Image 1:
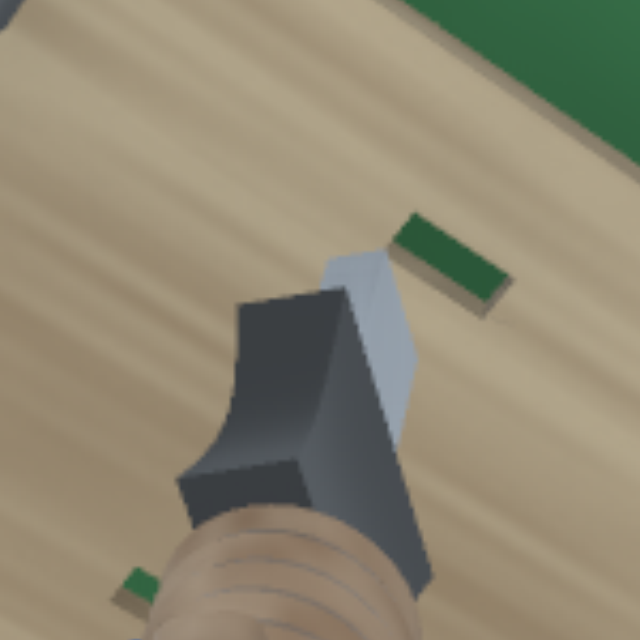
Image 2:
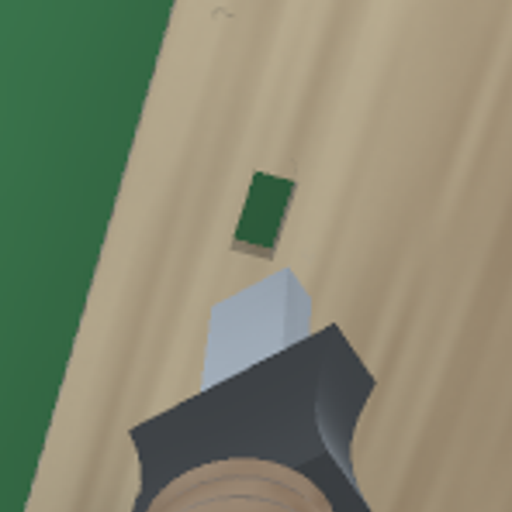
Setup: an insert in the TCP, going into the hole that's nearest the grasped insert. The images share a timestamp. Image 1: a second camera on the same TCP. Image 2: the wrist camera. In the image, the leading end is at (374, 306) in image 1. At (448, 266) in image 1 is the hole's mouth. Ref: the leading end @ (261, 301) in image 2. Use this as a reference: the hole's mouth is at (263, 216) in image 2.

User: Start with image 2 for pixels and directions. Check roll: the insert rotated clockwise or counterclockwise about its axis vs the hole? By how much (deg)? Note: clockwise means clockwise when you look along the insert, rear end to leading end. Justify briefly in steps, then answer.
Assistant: Across its leading end, its midline runs from (223, 321) to (300, 281)
Matched to the hole, that would run from (249, 339) to (274, 263)
So it's rolled about 42° clockwise
Answer: clockwise, 42°
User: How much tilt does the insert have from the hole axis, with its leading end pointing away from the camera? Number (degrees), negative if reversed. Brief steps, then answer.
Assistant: Leading end at (261, 301)
20 mm back along its center line: (247, 441)
If it were straight, that would be at (264, 440)
The difference has a component of 0.9 px away from the camera
At about 12.53 px/mm, that's 0.9 / 12.53 = 0.1 mm
Its rear end leans asin(0.1 / 20) = 0° that way
Answer: 0
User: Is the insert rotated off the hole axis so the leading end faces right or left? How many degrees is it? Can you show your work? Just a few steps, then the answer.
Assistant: Leading end at (261, 301)
20 mm back along its center line: (247, 441)
If it were straight, that would be at (264, 440)
The difference has a component of 16.8 px left
At about 14.76 px/mm, that's 16.8 / 14.76 = 1.1 mm
Its rear end leans asin(1.1 / 20) = 3° that way, so its leading end points right
Answer: right, 3°
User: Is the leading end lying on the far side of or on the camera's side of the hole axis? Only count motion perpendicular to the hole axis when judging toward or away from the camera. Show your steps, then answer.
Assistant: Image 2: leading end at (261, 301), hole at (263, 216)
Image 1: leading end at (374, 306), hole at (448, 266)
Let g be the gap along the axis, d the offset away from image 2's camera, and s the offset to the right in image 2
s ≈ -0.3 mm
In image 2 it looks 6.3 mm out along the axis: 0.45 g + 0.89 d = 6.3
In image 1 it looks 3.0 mm out along the axis: 0.5 g - 0.08 d + 0.86 s = 3.0
Solving: g = 7.1 mm, d = 3.5 mm
Answer: far side
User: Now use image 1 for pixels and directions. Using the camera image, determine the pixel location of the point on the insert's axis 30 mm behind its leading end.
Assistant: (296, 604)
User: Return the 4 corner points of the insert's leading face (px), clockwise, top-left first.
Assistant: (329, 255), (386, 246), (418, 355), (362, 364)
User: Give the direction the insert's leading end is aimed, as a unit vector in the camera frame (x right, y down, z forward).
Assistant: [-0.01, -0.58, 0.82]
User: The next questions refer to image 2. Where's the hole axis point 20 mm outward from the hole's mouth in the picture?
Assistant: (266, 345)
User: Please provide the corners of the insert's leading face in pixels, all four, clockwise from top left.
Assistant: (211, 305), (288, 264), (311, 297), (235, 337)
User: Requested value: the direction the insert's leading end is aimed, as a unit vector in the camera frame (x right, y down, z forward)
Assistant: [0.09, -0.54, 0.83]
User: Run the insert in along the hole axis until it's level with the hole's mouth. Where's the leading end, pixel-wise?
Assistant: (260, 257)
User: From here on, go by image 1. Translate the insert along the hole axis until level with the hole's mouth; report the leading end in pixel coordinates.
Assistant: (390, 242)
